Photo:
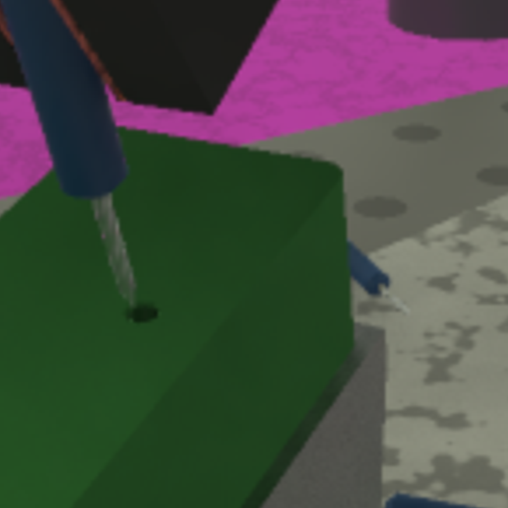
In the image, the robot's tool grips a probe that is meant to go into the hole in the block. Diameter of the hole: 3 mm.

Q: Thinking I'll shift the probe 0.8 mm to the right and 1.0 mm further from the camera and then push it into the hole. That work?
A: No. Tilt the probe's tail end 4° to the right and 5° further from the camera, pivoting on its tip. Then make that move, and slide it straight in.
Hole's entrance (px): [142, 311]
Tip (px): [133, 307]
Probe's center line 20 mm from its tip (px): [85, 147]
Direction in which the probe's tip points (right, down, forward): [0.21, 0.69, 0.69]
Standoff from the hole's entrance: 1.5 mm
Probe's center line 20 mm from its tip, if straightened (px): [99, 133]
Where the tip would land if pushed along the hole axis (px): [135, 318]
